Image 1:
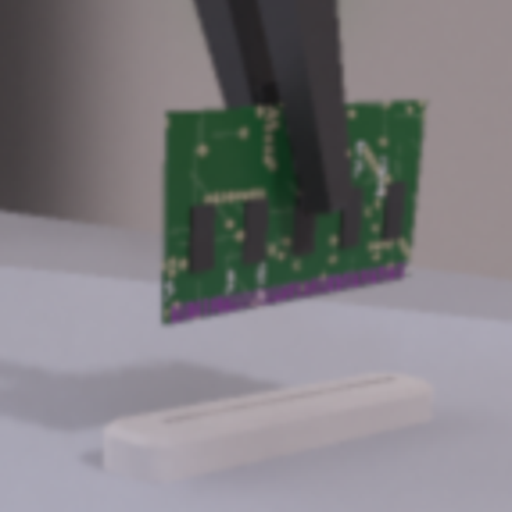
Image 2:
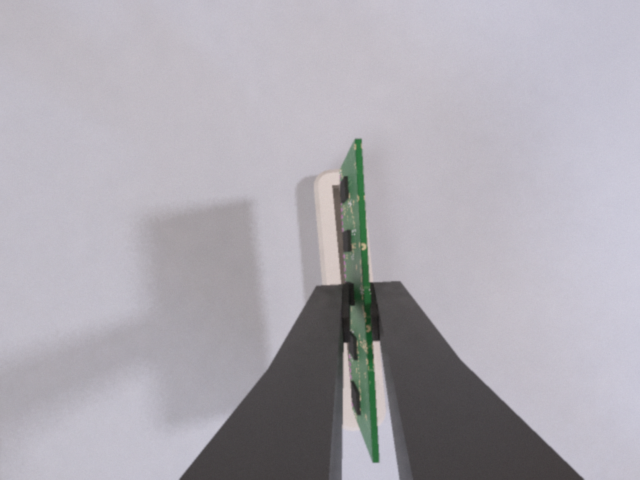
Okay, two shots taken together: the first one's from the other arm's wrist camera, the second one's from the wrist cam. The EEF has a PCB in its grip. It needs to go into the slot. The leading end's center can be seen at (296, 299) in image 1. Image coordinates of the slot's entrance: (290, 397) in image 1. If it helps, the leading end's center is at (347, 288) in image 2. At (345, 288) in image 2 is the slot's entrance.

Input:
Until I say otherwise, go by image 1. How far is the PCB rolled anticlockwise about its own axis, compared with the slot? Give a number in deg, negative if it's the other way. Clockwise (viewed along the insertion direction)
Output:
-2
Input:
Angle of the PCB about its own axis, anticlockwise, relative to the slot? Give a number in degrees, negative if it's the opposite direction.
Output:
-2
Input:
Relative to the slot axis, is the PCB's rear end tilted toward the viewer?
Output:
yes
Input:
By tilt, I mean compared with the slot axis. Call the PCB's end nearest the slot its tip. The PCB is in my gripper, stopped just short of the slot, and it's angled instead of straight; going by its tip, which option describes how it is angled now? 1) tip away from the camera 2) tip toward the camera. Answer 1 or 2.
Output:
1
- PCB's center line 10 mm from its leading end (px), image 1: (299, 253)
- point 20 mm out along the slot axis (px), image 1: (296, 306)
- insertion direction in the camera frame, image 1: [-0.05, 0.96, 0.29]
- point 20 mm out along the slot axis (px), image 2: (347, 287)
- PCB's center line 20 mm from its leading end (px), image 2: (356, 292)
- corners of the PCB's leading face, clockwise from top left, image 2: (339, 175), (344, 174), (356, 403), (351, 403)
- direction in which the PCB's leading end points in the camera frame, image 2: [-0.05, 0.04, 1.00]
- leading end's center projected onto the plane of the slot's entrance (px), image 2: (345, 289)
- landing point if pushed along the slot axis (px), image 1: (289, 397)
